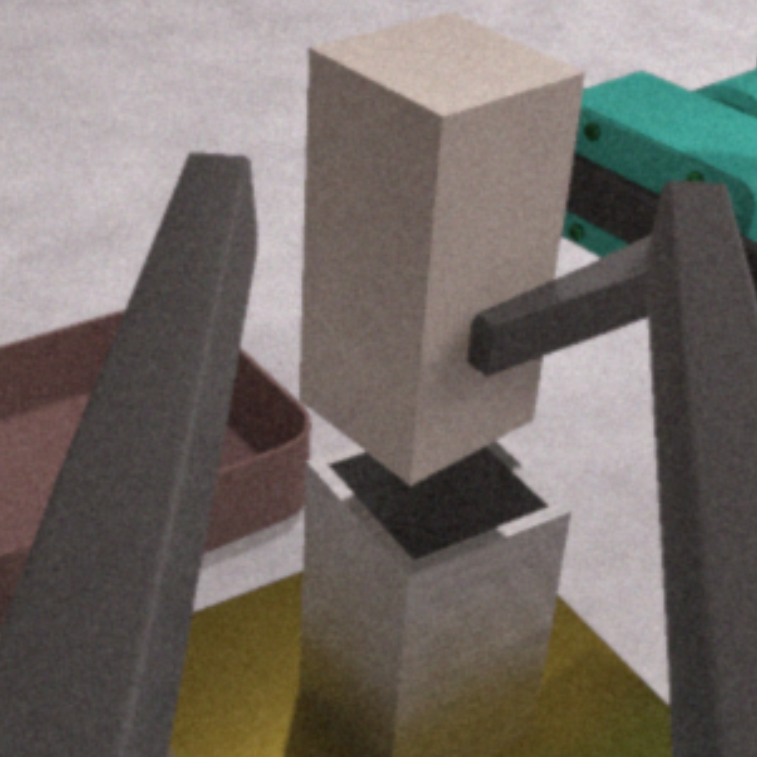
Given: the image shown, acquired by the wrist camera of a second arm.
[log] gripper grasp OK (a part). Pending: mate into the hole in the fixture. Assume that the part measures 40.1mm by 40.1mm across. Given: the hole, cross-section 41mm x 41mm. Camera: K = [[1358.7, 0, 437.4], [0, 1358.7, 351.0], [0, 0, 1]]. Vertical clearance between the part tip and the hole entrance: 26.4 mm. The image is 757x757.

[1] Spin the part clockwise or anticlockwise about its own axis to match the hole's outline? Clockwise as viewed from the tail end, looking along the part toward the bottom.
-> clockwise
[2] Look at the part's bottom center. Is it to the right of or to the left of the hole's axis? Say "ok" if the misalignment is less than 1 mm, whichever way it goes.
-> left
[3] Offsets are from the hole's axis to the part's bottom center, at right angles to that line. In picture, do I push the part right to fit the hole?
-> Yes
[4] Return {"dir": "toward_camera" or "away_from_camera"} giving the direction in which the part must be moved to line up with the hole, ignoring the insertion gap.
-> {"dir": "away_from_camera"}
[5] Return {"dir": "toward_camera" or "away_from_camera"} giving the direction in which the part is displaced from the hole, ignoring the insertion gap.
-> {"dir": "toward_camera"}
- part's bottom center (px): [416, 410]
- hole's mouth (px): [437, 485]
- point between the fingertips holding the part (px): [406, 301]
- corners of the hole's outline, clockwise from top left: [327, 464], [458, 420], [550, 506], [413, 560]
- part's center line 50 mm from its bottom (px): [432, 227]
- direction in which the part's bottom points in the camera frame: [-0.08, 0.83, 0.55]
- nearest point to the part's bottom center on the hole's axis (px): [446, 401]
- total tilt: 0°
